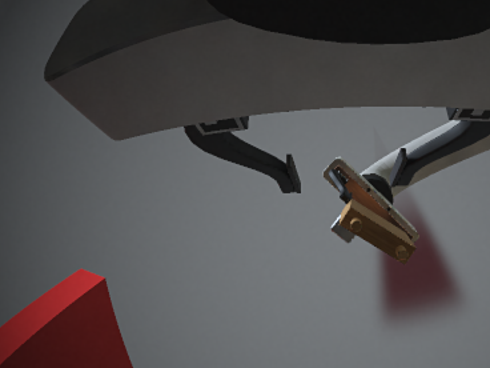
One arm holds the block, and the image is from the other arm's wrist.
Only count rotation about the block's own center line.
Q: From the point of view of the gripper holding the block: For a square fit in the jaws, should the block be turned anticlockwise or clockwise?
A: Anticlockwise

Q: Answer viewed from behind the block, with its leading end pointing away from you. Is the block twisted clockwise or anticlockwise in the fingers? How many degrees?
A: Clockwise, 11.3°

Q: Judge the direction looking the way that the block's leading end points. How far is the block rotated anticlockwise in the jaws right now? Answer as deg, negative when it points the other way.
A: -11.3
